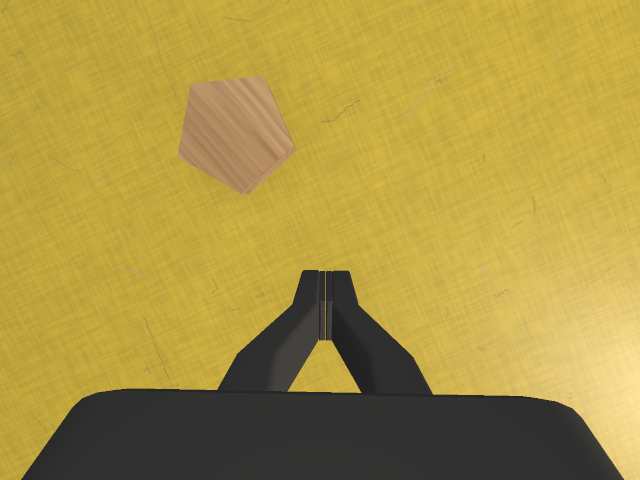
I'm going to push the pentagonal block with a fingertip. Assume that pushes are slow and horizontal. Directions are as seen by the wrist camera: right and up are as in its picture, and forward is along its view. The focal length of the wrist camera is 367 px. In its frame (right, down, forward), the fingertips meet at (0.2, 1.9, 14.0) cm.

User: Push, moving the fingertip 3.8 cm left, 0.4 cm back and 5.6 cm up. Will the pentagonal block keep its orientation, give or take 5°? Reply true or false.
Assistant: false

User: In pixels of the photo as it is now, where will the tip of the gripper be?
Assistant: (223, 137)

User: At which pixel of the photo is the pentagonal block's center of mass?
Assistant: (237, 135)
